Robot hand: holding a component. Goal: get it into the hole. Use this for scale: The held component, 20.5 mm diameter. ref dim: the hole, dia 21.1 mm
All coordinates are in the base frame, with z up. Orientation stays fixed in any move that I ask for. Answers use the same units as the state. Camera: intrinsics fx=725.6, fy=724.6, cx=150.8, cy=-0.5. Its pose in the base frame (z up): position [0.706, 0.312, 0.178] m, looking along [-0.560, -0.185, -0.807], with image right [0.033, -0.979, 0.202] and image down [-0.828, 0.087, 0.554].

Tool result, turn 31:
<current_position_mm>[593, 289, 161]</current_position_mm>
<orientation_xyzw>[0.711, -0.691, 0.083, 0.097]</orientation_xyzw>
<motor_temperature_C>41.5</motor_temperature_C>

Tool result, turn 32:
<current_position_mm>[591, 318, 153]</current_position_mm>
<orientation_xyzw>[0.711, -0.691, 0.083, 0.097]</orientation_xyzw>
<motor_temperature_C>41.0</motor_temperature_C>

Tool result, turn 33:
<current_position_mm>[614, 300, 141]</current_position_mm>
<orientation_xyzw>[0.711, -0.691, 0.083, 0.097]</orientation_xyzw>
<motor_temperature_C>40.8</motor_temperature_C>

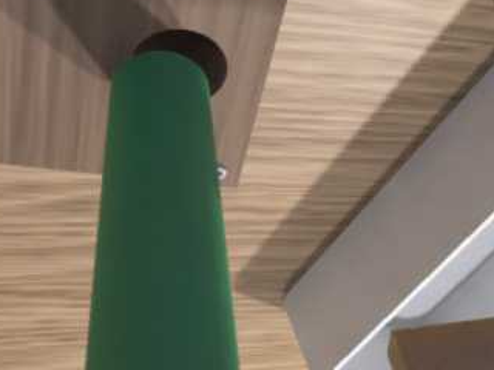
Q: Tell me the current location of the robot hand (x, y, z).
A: [614, 300, 141]

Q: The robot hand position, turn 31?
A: [593, 289, 161]

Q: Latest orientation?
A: [0.711, -0.691, 0.083, 0.097]

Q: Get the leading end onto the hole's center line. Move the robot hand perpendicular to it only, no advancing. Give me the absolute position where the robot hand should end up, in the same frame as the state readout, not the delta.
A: [615, 296, 142]
